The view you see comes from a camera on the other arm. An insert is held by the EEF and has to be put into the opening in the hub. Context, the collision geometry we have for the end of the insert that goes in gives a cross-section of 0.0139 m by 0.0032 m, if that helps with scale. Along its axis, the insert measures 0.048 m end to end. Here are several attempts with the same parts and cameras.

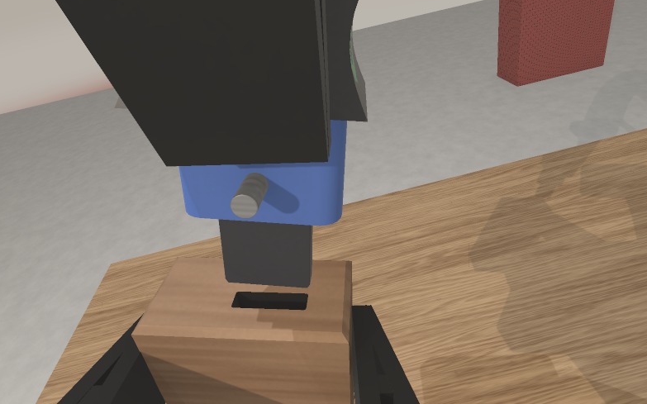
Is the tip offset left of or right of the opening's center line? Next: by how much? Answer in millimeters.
0.6 mm right
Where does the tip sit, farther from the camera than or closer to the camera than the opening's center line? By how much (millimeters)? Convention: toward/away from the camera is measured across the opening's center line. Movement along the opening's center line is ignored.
4.9 mm closer
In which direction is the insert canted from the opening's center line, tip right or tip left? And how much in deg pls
6 degrees left
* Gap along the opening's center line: 11.1 mm

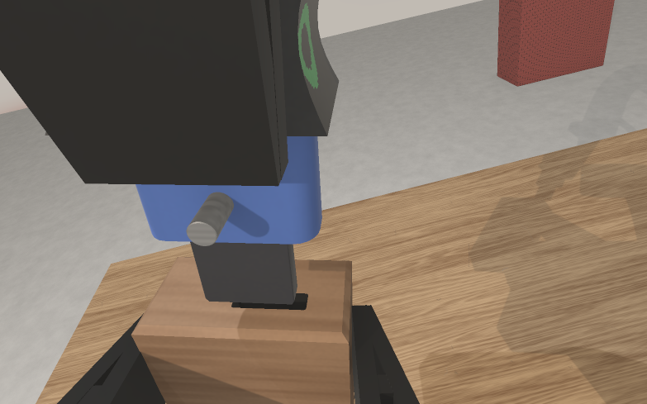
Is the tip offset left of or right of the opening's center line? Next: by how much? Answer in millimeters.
2.7 mm left
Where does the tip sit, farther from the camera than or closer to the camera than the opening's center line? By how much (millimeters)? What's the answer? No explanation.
7.8 mm closer
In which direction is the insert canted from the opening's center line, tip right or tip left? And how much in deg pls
1 degree left
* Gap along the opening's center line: 11.7 mm

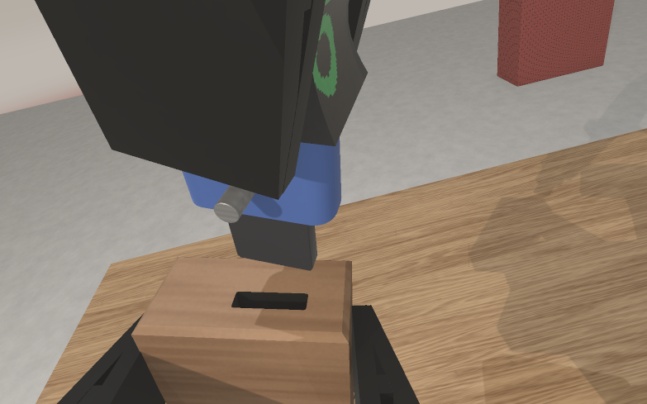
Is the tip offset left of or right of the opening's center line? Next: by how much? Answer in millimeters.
2.7 mm right
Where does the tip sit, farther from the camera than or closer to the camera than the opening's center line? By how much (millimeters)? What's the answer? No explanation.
1.0 mm closer
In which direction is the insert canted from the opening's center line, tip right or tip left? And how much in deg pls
1 degree right
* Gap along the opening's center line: 11.7 mm

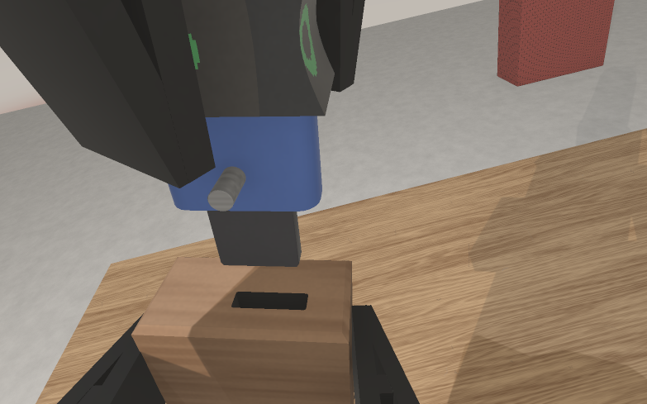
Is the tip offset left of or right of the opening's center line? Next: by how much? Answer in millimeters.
0.1 mm left
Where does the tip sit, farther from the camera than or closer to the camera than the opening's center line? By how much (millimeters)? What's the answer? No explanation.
0.1 mm farther
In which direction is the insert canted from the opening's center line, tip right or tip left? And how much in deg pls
0 degrees
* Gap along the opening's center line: 10.9 mm

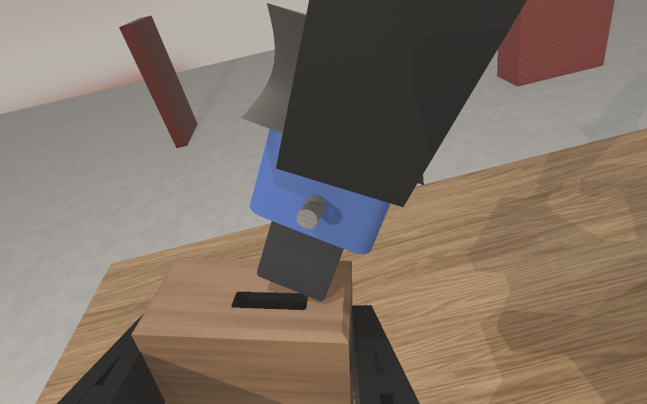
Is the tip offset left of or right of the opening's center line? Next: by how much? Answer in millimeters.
4.5 mm right
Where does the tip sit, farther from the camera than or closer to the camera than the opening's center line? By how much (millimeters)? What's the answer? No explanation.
0.7 mm farther
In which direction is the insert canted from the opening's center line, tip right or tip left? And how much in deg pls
21 degrees left
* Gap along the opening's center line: 2.4 mm

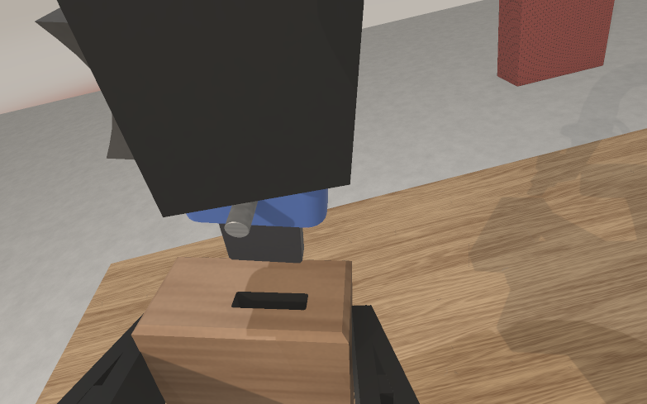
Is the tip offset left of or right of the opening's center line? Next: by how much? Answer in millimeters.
1.0 mm right
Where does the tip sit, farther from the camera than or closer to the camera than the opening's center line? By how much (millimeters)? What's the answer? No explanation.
4.0 mm farther
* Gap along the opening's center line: 8.0 mm

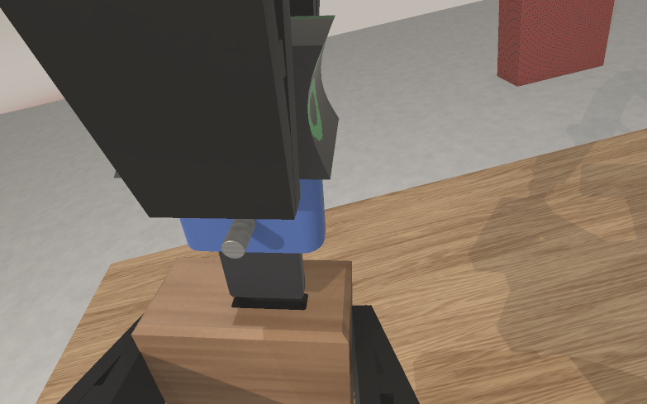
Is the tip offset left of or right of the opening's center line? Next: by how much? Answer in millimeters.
0.0 mm
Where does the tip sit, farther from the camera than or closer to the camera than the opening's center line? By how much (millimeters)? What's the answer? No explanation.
0.0 mm
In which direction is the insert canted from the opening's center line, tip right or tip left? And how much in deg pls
0 degrees
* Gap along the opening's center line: 2.6 mm
